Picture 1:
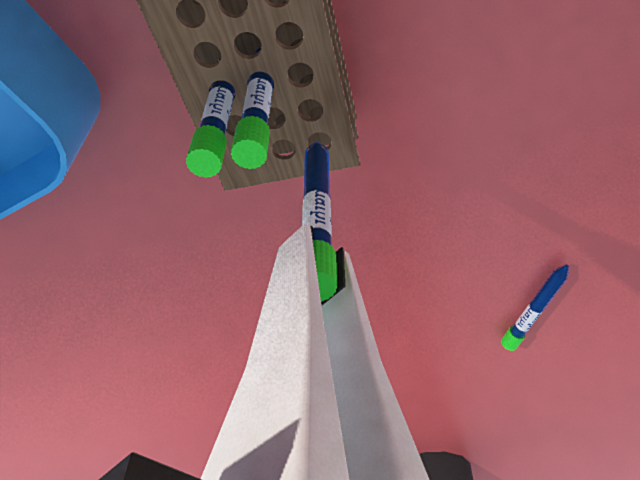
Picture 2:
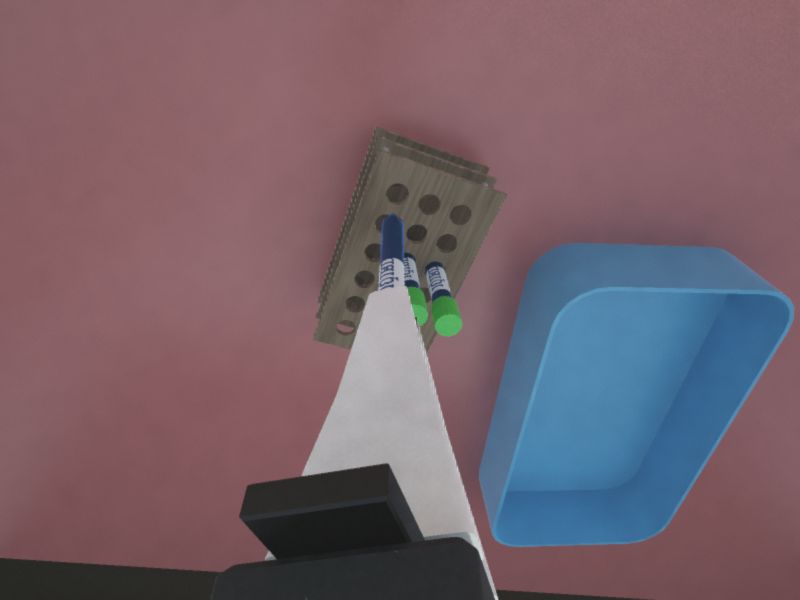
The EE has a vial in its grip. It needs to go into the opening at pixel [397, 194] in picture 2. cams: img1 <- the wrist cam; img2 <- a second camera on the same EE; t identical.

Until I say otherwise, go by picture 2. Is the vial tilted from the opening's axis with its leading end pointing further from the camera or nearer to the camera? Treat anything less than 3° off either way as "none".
nearer

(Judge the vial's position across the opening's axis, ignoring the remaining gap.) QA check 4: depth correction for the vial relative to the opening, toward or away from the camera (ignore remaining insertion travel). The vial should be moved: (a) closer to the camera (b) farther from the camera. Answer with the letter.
a

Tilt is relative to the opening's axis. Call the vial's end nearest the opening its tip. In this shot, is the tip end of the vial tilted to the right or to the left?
It's tilted to the right.

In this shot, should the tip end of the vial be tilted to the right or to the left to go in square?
It should be tilted to the left.

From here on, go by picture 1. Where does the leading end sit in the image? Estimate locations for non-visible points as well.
(316, 143)

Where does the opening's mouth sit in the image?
(319, 142)

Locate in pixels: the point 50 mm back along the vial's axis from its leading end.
(316, 216)

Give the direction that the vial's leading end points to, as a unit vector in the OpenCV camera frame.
[0.00, -0.62, 0.78]

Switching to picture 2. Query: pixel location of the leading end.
(392, 215)

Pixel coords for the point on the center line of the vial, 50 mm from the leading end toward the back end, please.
(391, 281)

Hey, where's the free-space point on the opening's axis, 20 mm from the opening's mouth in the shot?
(400, 212)

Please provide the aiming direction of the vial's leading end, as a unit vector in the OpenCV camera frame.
[0.00, -0.62, 0.78]

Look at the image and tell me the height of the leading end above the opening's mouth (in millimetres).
10.1 mm

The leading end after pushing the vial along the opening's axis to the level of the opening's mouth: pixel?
(391, 206)

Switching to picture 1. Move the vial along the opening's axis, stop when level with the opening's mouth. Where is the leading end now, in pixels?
(317, 129)
